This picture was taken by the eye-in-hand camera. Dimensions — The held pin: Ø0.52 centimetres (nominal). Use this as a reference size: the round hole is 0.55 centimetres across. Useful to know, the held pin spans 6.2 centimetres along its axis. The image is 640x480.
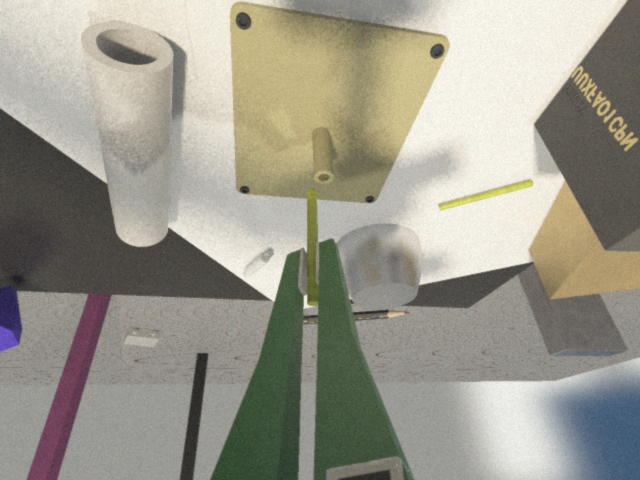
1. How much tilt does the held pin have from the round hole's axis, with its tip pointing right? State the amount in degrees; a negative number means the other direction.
1
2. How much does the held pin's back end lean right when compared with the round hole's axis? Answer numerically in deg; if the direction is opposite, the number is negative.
-1
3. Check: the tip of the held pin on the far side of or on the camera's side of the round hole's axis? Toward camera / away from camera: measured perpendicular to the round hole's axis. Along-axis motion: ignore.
Far side
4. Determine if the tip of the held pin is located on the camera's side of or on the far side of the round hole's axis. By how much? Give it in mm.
Far side, 5.2 mm
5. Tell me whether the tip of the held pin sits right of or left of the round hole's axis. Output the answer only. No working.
Left
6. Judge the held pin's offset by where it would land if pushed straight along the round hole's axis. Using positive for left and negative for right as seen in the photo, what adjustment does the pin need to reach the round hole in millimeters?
-6.4 mm
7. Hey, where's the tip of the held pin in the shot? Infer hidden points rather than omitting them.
[311, 189]
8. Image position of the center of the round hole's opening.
[323, 177]
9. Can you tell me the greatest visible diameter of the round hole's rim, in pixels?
11 px
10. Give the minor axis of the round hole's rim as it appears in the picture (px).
7 px
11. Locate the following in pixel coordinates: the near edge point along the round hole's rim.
[323, 173]
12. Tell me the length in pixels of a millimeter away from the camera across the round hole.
1.4
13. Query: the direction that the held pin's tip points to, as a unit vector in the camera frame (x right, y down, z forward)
[-0.02, -0.84, 0.54]
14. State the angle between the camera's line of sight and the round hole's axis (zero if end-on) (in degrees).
47°
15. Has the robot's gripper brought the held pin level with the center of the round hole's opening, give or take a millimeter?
No
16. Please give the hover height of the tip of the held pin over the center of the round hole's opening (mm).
2.6 mm
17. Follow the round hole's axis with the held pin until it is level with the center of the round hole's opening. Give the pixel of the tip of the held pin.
[311, 185]
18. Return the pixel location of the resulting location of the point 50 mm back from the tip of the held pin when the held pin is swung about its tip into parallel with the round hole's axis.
[315, 277]
